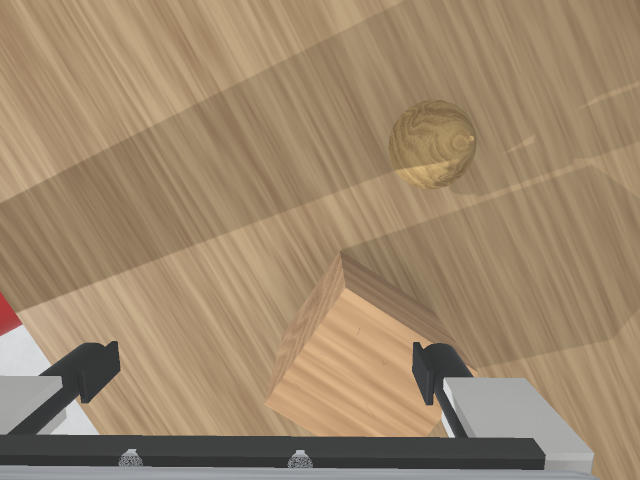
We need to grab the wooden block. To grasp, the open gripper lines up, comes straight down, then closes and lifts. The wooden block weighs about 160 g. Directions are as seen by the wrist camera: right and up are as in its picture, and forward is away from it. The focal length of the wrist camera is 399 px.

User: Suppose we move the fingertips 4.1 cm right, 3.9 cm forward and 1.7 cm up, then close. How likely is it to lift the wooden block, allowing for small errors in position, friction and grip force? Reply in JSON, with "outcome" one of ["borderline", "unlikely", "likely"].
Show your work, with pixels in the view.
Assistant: Open fingertips: (250, 293) and (482, 294)
Their height above the table: 4.4 cm
Way in: clear.
The fingers overlap it by 2.5 cm from their tips.
They meet a corner or a slope.
That's too steep for friction to hold.
Answer: {"outcome": "unlikely"}
